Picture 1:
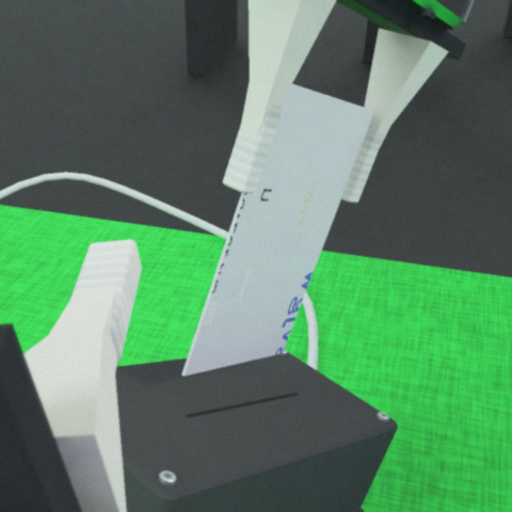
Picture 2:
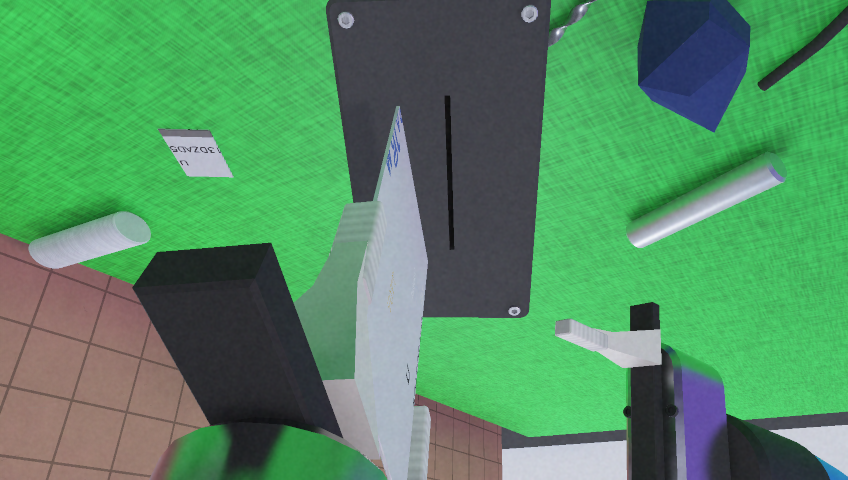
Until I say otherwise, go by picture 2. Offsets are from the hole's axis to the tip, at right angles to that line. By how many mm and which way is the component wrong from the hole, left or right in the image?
10.6 mm left
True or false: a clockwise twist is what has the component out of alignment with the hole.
False
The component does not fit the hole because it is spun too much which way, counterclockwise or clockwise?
counterclockwise
